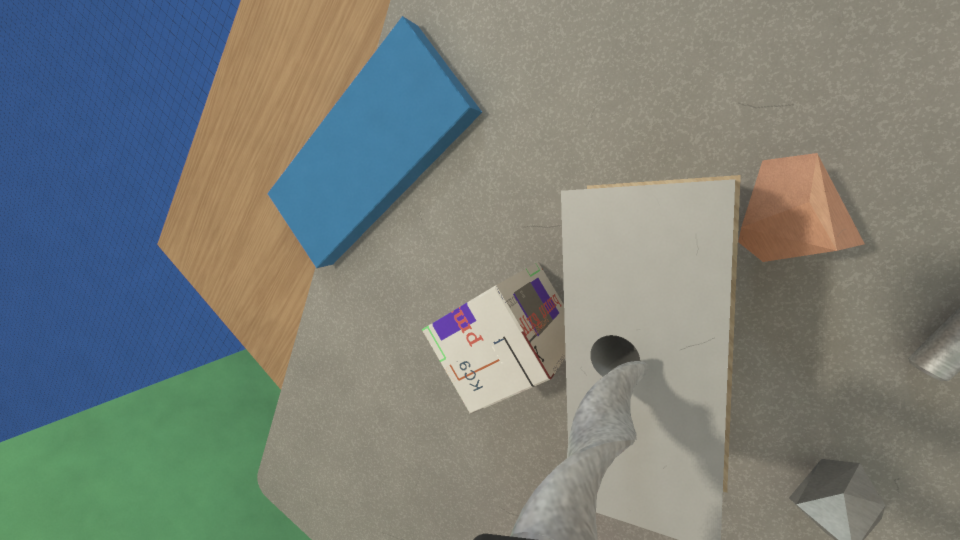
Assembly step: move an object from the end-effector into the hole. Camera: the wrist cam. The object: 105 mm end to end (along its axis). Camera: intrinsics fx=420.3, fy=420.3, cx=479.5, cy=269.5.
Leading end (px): (625, 374)
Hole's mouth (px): (614, 358)
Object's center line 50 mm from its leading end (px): (565, 523)
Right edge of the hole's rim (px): (640, 364)
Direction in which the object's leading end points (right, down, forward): [0.48, -0.24, 0.85]

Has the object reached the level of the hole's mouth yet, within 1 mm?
No
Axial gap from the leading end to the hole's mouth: 7.7 mm
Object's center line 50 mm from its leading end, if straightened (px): (553, 501)
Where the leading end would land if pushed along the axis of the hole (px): (632, 363)

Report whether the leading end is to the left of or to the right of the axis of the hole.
Right

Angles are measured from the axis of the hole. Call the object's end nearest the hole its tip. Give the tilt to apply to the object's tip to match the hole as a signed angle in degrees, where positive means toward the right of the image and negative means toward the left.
+2°
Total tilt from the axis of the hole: 4°
